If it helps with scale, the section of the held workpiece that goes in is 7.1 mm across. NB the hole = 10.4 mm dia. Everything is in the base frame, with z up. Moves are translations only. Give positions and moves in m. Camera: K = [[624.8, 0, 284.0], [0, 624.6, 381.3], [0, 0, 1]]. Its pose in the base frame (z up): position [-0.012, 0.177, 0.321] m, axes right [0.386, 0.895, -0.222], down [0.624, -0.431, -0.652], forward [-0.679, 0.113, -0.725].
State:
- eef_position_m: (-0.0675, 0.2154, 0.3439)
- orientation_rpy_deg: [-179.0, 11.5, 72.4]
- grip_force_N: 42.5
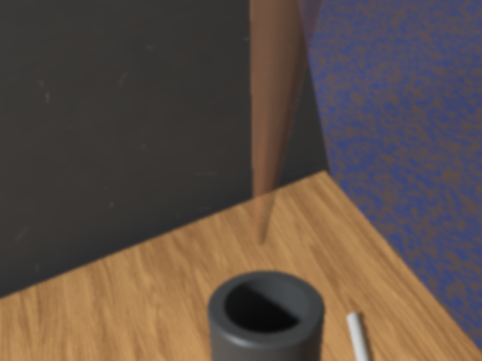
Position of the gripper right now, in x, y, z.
(-0.0675, 0.2154, 0.3439)
